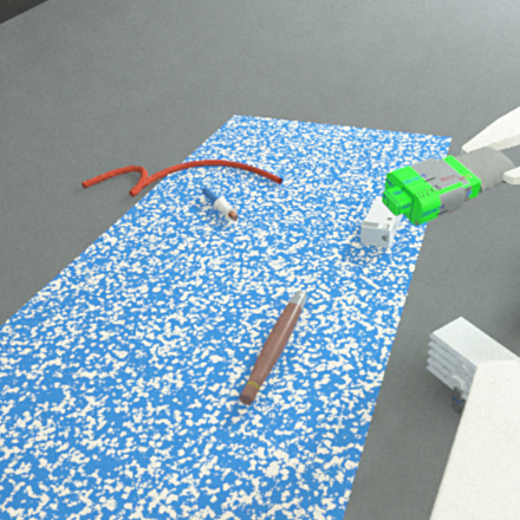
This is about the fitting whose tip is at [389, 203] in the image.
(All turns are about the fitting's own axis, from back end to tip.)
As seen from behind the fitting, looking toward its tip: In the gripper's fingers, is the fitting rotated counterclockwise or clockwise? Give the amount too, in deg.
Counterclockwise, 10 degrees
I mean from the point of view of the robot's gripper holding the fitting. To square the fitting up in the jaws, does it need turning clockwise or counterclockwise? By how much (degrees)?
Clockwise, 10 degrees
